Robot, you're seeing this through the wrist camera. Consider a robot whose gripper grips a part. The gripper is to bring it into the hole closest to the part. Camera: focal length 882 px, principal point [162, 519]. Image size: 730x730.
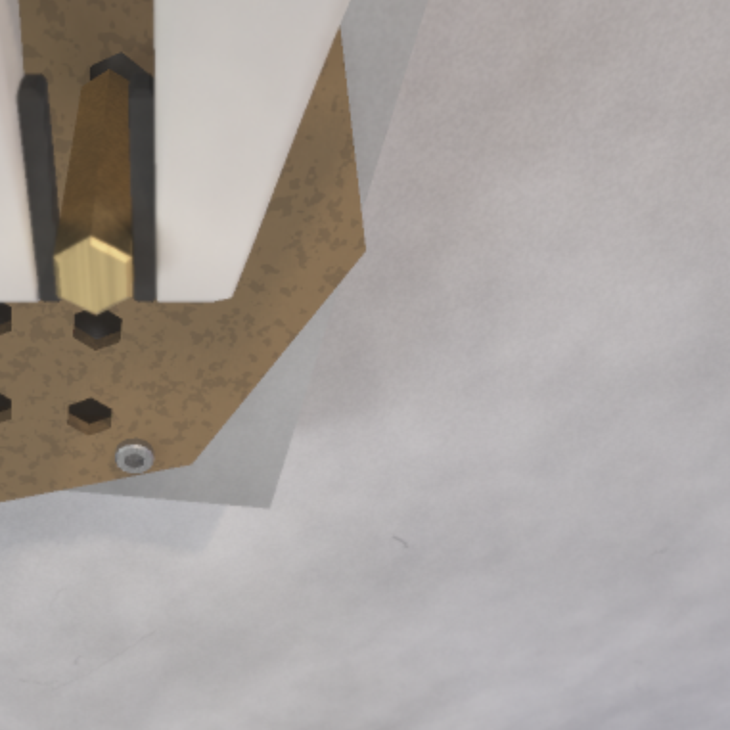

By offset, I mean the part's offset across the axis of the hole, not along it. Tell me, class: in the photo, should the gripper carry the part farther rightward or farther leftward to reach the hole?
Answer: It should carry it farther rightward.
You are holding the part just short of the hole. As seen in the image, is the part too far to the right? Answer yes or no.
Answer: No
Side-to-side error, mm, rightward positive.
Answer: -1 mm
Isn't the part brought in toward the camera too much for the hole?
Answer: No
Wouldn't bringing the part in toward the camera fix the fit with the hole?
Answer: Yes
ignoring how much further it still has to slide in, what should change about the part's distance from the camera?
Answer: make it closer
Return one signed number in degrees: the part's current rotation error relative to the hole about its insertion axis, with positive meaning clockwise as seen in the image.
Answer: -7
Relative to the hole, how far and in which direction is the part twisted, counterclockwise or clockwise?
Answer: It's twisted 7° counterclockwise.
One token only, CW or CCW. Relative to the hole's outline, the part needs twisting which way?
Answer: CW
